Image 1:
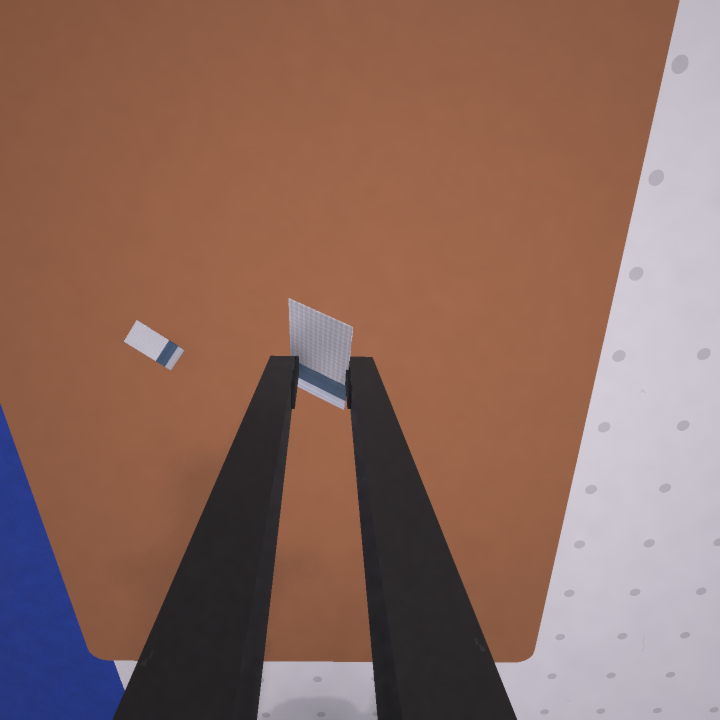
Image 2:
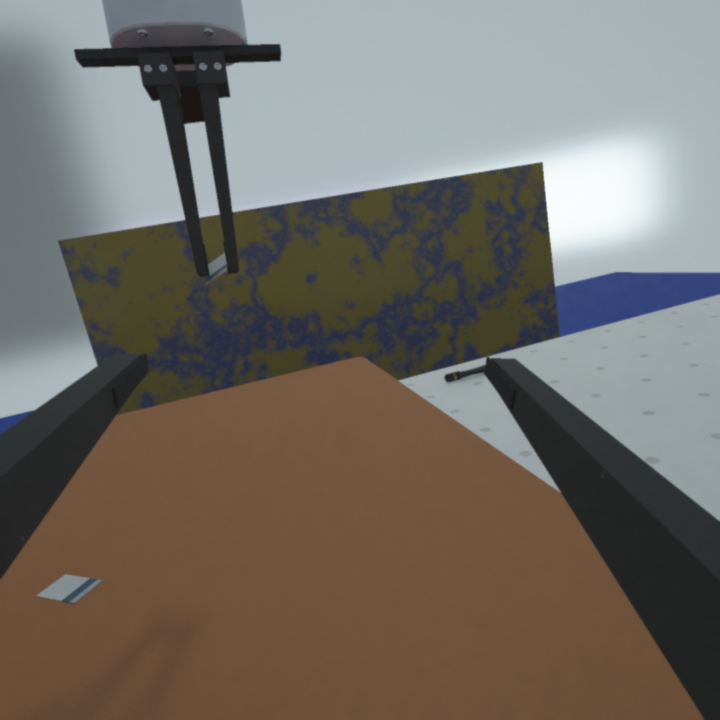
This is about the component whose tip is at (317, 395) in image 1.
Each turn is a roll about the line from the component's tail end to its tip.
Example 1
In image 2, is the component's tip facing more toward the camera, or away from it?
toward
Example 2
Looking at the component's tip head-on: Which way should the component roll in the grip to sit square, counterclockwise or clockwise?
clockwise
